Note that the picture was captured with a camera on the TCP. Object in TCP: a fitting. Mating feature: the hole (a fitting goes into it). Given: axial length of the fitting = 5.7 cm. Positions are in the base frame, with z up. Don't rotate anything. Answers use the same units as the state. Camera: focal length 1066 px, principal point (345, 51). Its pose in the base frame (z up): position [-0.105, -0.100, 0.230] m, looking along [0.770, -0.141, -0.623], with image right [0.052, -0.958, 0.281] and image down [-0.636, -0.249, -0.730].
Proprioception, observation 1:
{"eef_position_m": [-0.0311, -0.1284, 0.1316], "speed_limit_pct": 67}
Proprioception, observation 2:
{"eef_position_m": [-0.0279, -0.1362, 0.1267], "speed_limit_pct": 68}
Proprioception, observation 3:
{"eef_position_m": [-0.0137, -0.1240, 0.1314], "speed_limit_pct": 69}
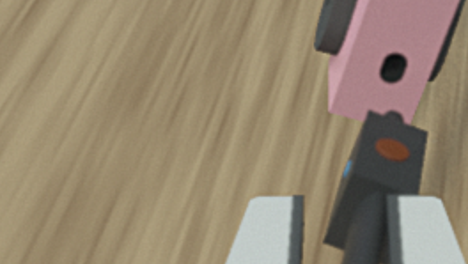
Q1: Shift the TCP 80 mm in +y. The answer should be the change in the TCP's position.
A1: [0.0000, 0.0800, 0.0000]
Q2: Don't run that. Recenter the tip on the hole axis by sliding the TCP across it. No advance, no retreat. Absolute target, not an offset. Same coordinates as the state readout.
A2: [-0.0129, -0.1240, 0.1347]
